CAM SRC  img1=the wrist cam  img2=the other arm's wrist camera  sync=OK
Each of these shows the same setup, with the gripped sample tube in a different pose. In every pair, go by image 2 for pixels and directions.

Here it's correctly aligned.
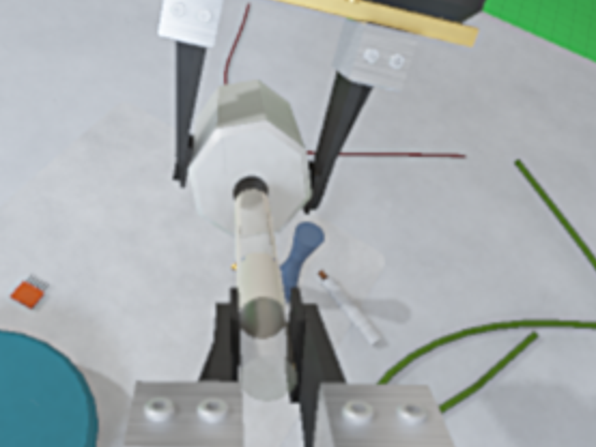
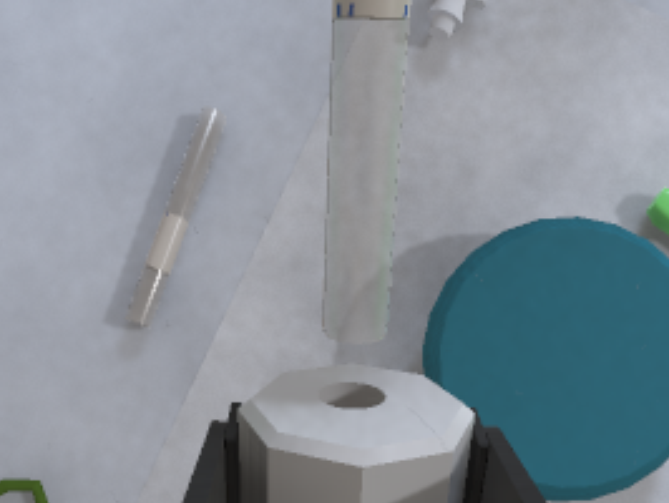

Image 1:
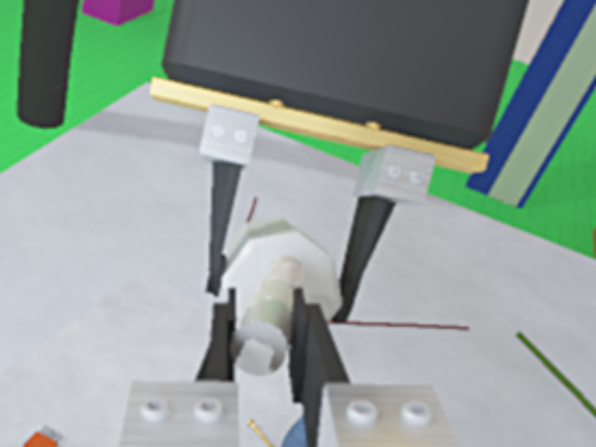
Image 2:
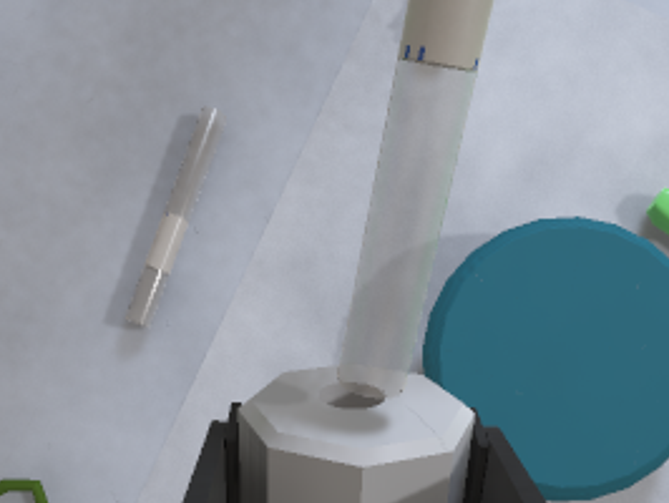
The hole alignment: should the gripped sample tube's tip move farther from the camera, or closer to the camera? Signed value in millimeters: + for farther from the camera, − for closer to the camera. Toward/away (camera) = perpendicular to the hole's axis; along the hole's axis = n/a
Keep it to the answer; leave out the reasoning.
11.0

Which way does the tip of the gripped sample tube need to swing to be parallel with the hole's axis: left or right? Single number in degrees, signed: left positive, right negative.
-8

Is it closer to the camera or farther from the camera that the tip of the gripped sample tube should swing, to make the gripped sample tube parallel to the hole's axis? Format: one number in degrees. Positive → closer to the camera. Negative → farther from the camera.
-3

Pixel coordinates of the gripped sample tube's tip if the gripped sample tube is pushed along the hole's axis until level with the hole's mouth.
[367, 420]

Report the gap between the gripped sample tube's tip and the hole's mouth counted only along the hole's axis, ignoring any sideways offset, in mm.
6.3

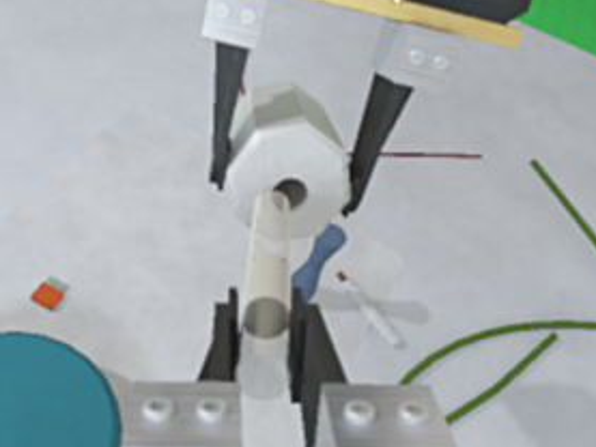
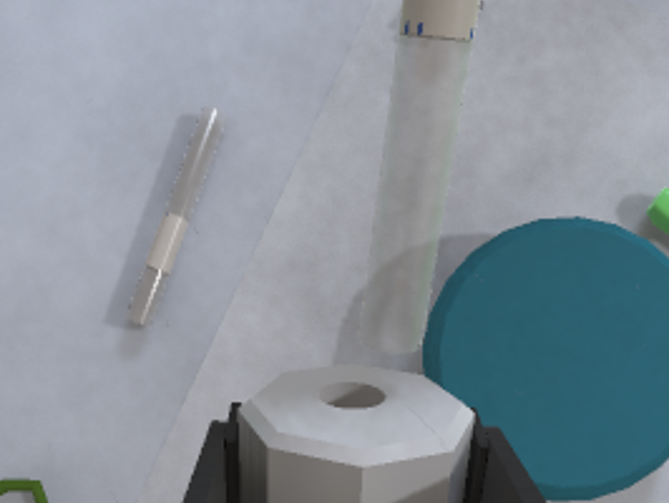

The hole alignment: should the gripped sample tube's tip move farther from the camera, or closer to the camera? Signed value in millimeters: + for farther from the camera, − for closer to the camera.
-2.2

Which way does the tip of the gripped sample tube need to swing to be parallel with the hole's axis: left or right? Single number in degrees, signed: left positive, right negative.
-4

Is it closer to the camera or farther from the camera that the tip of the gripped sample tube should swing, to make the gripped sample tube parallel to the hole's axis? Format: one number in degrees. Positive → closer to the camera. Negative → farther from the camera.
-1

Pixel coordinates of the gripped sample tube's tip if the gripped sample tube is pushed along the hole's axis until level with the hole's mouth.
[385, 392]

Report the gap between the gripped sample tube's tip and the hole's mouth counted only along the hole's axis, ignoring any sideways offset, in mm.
9.5
